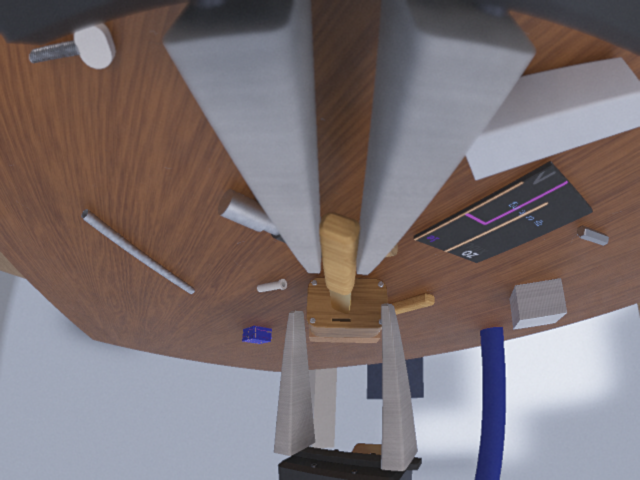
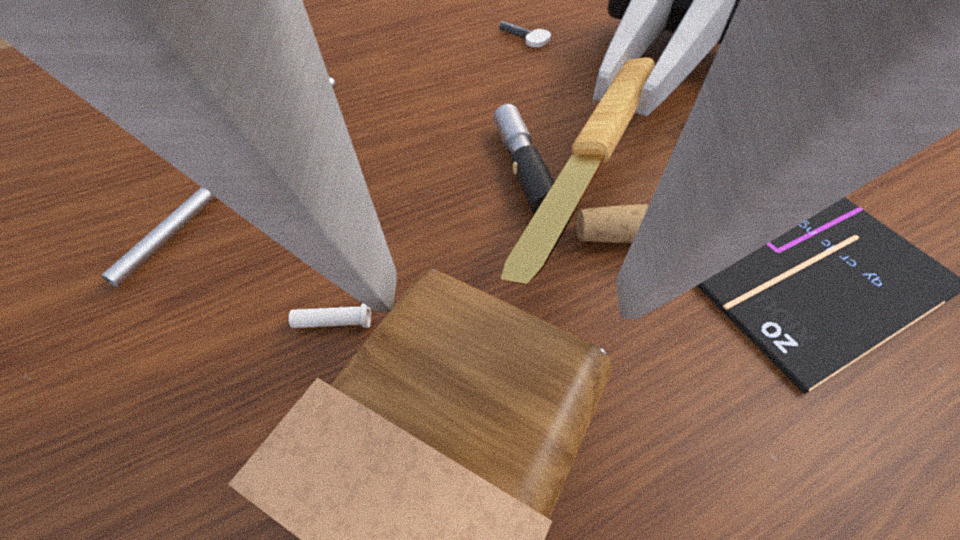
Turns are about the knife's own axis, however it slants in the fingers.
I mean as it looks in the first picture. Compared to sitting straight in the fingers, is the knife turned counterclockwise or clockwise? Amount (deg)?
clockwise, 21.2 deg
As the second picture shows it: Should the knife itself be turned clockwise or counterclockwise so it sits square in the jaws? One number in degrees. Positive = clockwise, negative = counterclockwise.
21.2
